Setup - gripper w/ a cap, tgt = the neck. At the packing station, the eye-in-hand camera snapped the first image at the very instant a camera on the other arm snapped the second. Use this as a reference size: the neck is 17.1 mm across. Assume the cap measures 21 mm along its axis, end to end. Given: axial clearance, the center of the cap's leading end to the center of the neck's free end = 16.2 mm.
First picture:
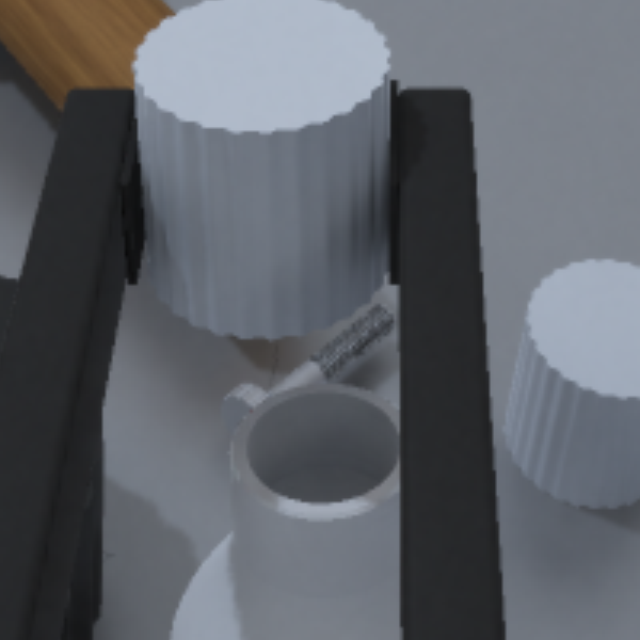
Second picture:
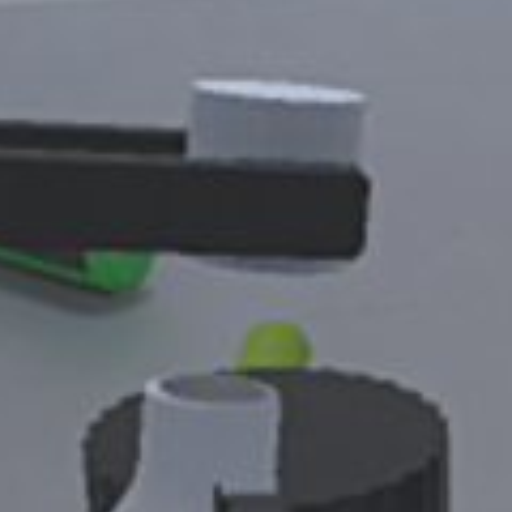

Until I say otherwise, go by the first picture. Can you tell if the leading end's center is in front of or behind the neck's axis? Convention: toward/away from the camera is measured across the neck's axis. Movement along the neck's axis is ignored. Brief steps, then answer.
The first picture: leading end at (269, 258), neck at (323, 446)
The second picture: leading end at (264, 257), neck at (213, 389)
Let g be the gap along the axis, d the offset away from the first picture's camera, and s the offset to the right in the first picture
s ≈ -4.4 mm
In the first picture it looks 16.4 mm out along the axis: 0.72 g + 0.69 d + 0.01 s = 16.4
In the second picture it looks 5.2 mm across the axis (right is positive): 0.96 d + 0.3 s = 5.2
Solving: g = 16.3 mm, d = 6.8 mm
Final answer: behind
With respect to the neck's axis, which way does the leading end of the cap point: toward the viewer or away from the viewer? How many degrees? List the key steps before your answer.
Leading end at (269, 258)
20 mm back along its center line: (262, 72)
If it were straight, that would be at (262, 72)
The difference has a component of 0.0 px away from the viewer
At about 6.48 px/mm, that's 0.0 / 6.48 = 0.0 mm
Its tail end leans asin(0.0 / 20) = 0° that way
Final answer: 0°
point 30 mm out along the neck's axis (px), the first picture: (318, 177)
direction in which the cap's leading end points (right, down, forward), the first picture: [0.00, 0.89, 0.46]
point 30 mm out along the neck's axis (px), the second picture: (232, 153)
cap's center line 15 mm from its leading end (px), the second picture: (274, 141)
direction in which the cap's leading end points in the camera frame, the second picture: [-0.08, 0.98, 0.18]
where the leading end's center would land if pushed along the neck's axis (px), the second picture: (254, 381)
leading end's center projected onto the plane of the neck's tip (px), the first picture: (274, 395)
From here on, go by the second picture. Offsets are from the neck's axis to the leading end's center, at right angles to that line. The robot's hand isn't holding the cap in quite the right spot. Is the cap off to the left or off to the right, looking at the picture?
It's off to the right.
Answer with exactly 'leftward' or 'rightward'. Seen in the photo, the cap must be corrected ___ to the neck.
leftward
